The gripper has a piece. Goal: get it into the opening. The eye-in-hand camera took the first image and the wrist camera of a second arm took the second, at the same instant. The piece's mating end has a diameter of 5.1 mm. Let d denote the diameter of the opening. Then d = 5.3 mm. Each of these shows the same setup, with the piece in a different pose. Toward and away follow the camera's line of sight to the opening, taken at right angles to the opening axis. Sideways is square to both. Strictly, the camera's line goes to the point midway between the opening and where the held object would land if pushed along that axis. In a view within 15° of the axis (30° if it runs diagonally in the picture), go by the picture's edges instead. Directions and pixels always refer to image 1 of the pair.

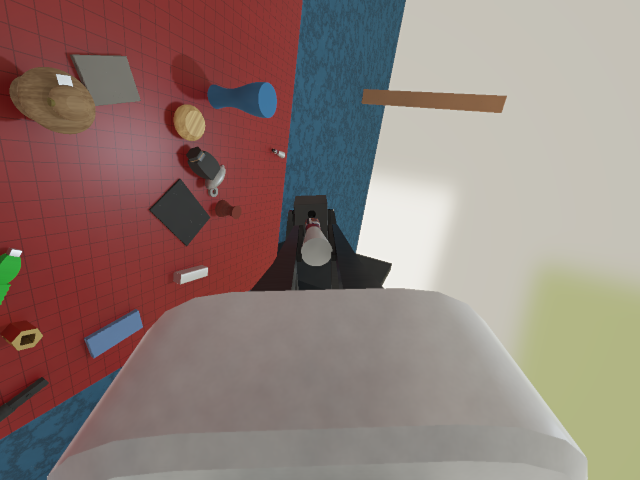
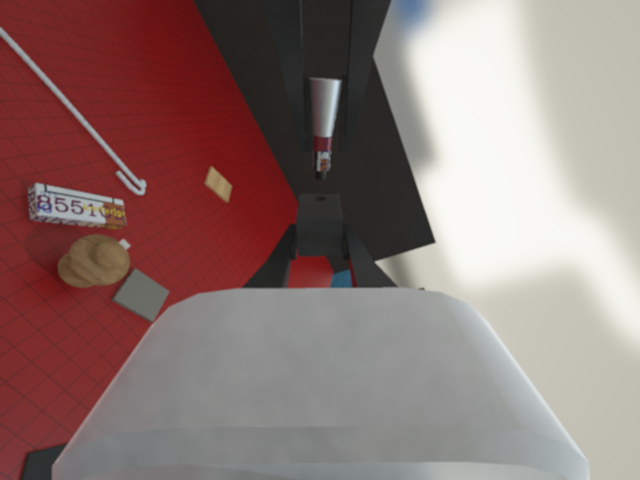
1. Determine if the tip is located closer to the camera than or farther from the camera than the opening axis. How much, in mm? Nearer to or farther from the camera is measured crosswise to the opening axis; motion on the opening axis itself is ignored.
0.1 mm farther
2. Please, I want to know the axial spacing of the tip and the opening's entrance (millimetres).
11.2

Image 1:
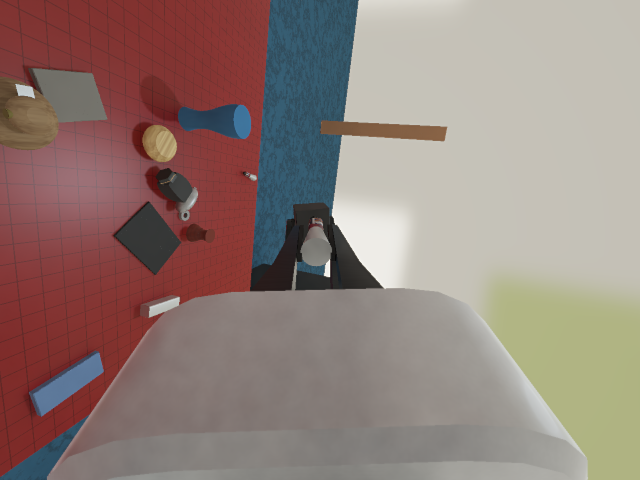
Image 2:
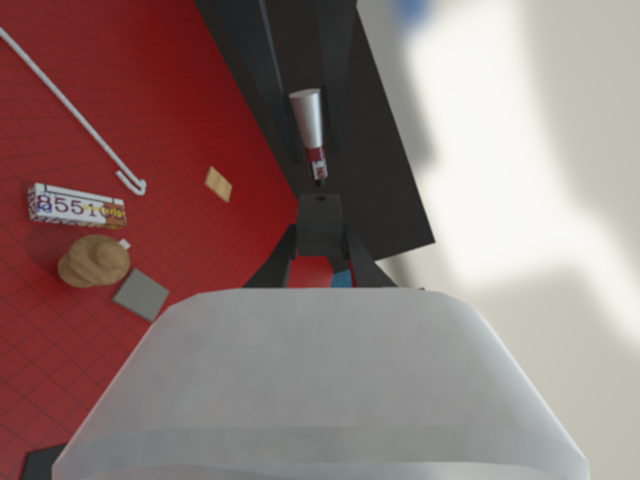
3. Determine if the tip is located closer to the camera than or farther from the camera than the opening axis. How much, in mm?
1.5 mm closer
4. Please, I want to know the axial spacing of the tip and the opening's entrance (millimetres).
7.1

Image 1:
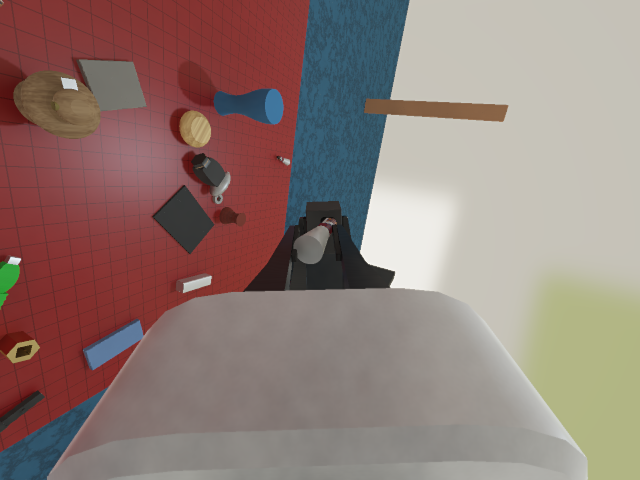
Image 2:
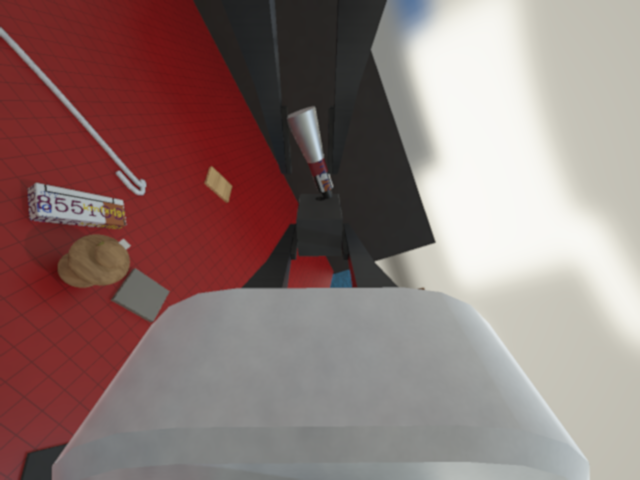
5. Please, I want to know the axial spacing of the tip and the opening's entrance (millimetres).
0.9

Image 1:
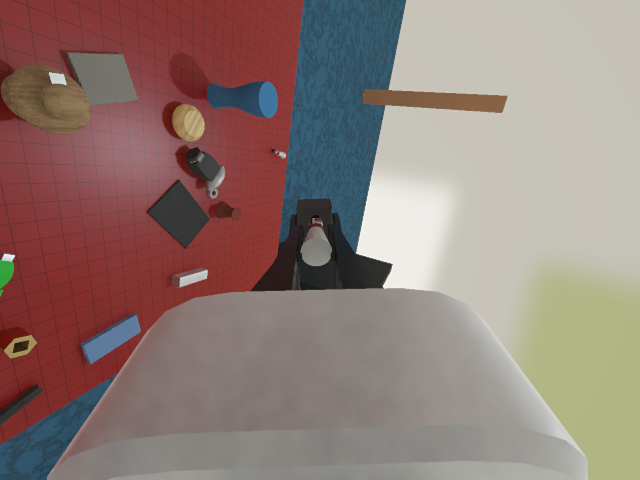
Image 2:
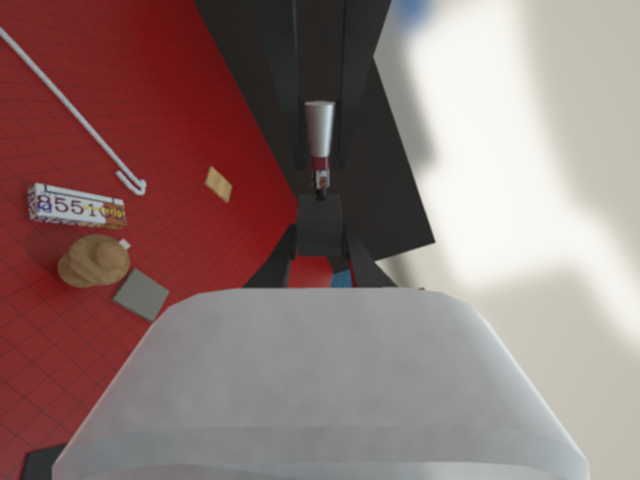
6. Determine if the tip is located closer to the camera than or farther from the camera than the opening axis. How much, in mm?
0.0 mm
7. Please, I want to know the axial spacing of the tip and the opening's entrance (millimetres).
2.3
